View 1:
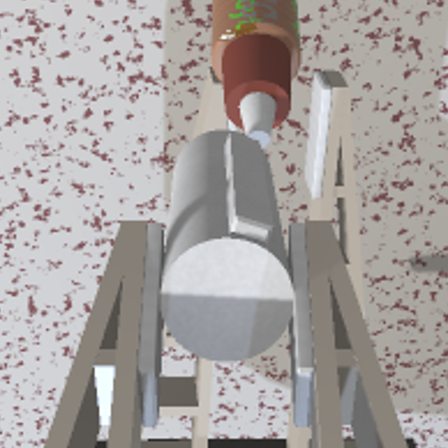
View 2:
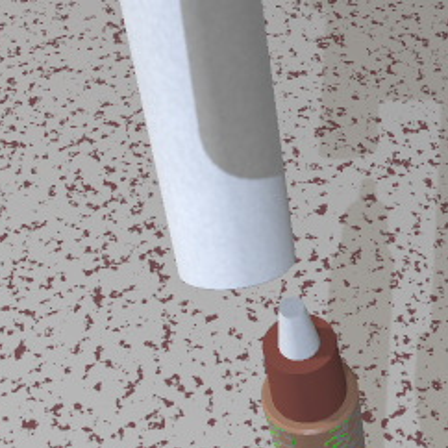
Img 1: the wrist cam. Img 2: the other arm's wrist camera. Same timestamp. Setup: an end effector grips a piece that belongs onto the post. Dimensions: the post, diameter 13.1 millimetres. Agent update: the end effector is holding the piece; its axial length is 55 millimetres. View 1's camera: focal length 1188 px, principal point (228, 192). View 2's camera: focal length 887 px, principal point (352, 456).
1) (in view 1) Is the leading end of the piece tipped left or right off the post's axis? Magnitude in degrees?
Left, 1 degree
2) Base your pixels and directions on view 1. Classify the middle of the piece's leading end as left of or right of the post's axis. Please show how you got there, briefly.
Leading end at (222, 176), post at (258, 139)
Gap along the axis ≈ 10.0 mm
Pushed straight on, it lands at (222, 138)
Its miss has a component of 36.0 px left
Scale that way ≈ 5.78 px/mm
Offset = 36.0 / 5.78 = 6.2 mm
So: Left
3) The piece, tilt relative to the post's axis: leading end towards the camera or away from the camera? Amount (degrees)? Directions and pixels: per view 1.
Away, 26 degrees
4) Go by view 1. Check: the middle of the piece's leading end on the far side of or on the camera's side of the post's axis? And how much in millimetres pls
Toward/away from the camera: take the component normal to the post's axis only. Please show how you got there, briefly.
View 1: leading end at (222, 176), post at (258, 139)
View 2: leading end at (237, 265), post at (291, 307)
Let g be the gap along the axis, d the offset away from view 1's camera, and s the offset to the right in view 1
s ≈ -6.2 mm
In view 1 it looks 6.0 mm out along the axis: 0.64 g + 0.77 d + 0.02 s = 6.0
In view 2 it looks 7.0 mm out along the axis: 0.63 g - 0.78 d - 0.07 s = 7.0
Solving: g = 10.0 mm, d = -0.3 mm
So: Camera's side, 0.3 mm
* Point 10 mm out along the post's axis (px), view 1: (259, 177)
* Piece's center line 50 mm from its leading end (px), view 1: (226, 285)
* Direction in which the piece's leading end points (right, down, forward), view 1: [-0.01, -0.29, 0.96]
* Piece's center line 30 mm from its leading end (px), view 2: (197, 31)
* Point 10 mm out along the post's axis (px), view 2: (282, 262)
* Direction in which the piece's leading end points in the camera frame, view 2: [0.09, 0.81, 0.58]
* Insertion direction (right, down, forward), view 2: [0.07, 0.48, 0.88]
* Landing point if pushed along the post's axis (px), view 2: (250, 310)
